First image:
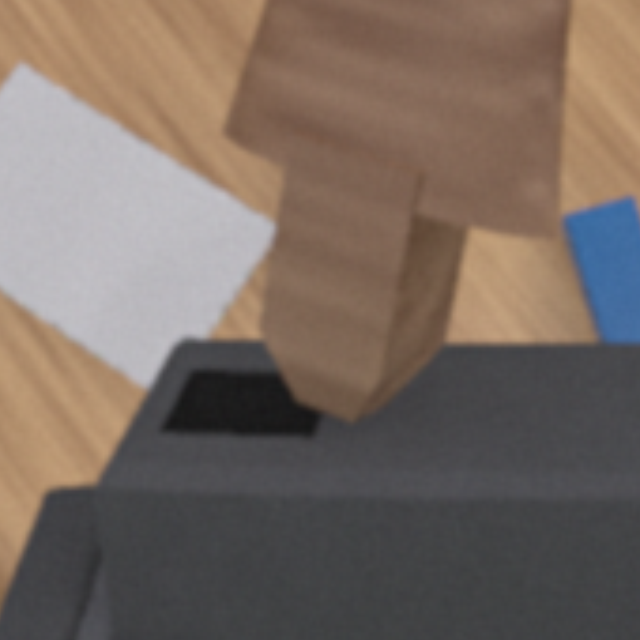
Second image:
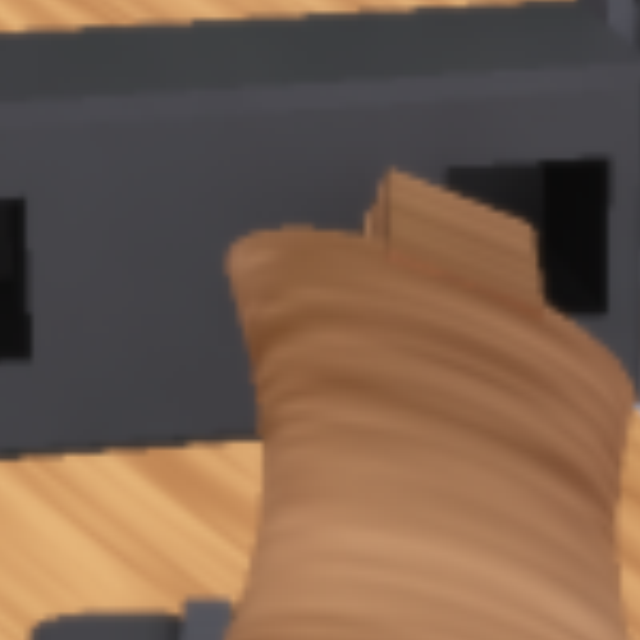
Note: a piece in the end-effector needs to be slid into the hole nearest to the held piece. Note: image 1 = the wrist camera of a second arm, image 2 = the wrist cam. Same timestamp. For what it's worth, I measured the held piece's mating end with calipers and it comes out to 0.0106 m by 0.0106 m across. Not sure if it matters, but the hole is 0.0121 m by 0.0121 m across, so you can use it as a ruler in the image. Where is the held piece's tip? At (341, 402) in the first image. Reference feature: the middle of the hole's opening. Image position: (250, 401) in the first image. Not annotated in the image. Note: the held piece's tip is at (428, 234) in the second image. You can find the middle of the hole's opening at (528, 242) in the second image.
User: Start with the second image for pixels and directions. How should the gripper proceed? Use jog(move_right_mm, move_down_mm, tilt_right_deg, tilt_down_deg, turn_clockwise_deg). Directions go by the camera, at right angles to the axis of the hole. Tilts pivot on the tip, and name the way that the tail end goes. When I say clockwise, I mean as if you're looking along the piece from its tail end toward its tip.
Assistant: jog(7.6, 1.4, 12, -3, -23)
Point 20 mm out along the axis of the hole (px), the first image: (233, 158)
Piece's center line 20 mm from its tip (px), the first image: (387, 156)
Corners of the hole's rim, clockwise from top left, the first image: (191, 368), (335, 372), (315, 437), (157, 433)
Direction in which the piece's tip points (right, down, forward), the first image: [-0.20, 0.96, 0.19]
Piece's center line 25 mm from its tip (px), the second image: (435, 377)
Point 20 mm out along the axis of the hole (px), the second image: (607, 336)
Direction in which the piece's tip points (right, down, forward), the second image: [0.00, -0.26, 0.97]
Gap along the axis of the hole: 0.8 mm
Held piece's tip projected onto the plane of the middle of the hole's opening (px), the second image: (425, 230)
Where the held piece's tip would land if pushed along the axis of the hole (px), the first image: (342, 412)
